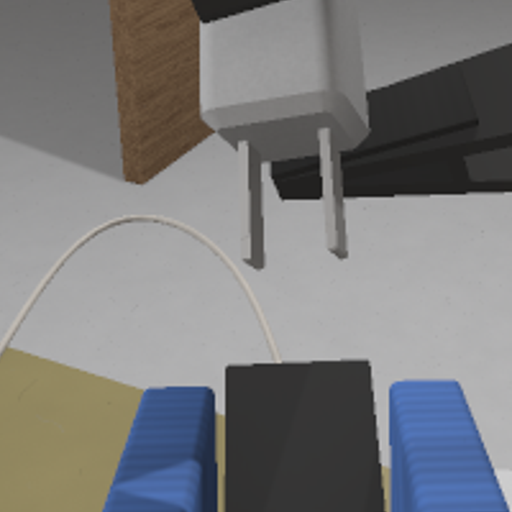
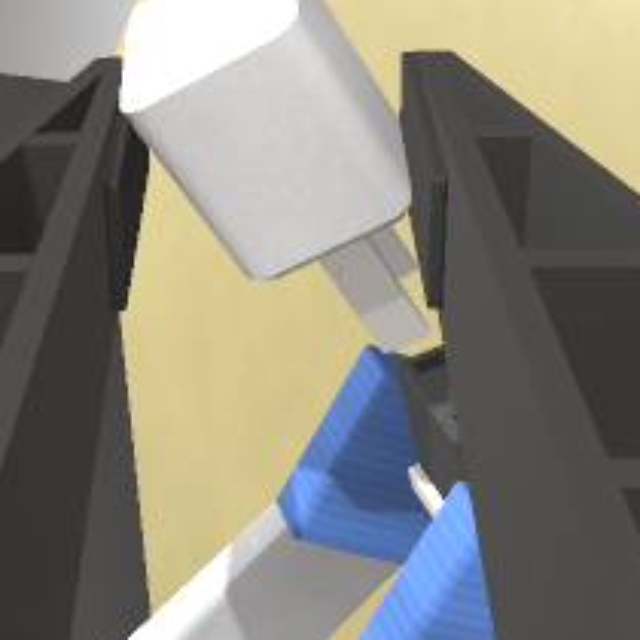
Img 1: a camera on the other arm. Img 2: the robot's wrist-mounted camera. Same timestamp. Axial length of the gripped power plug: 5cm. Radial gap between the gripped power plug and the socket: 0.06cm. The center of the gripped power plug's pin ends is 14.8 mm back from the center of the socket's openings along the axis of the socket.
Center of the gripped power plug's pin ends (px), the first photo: (295, 260)
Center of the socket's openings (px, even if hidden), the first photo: (297, 378)
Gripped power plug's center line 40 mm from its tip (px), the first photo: (282, 14)
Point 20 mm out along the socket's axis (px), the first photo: (291, 247)
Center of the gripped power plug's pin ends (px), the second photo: (402, 309)
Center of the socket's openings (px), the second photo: (461, 383)
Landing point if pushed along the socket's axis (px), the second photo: (424, 400)
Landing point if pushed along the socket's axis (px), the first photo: (300, 361)

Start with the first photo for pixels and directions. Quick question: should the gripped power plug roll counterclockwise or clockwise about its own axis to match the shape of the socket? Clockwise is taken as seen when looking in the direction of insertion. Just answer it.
Counterclockwise

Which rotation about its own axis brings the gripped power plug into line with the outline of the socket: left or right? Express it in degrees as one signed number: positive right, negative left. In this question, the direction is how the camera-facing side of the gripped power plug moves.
18.2

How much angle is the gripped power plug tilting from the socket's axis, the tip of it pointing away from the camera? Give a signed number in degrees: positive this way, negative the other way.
16.8

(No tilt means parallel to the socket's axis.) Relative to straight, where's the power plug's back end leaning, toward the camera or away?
It's leaning toward the camera.

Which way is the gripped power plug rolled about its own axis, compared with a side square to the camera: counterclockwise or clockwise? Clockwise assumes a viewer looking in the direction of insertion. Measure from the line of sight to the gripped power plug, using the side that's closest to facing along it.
Clockwise

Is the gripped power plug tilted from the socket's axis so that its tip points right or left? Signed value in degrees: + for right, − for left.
0.2

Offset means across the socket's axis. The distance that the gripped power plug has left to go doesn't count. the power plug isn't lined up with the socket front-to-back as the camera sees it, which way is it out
forward, toward the camera

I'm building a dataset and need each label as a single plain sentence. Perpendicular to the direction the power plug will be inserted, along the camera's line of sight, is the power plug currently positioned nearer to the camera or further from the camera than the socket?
It is positioned nearer to the camera.
